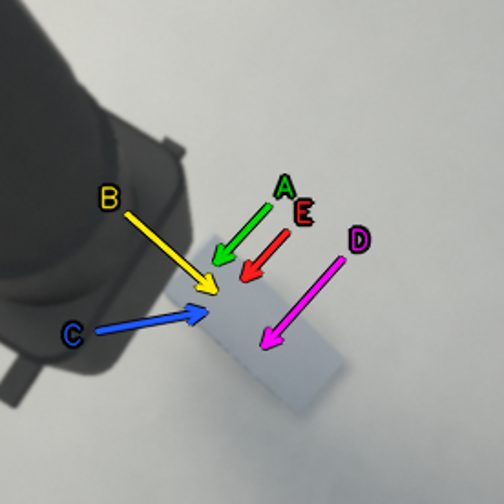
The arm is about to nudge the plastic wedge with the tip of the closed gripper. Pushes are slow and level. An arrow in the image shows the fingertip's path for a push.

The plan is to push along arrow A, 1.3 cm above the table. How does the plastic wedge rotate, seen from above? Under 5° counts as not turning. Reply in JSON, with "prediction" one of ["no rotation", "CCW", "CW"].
{"prediction": "CCW"}
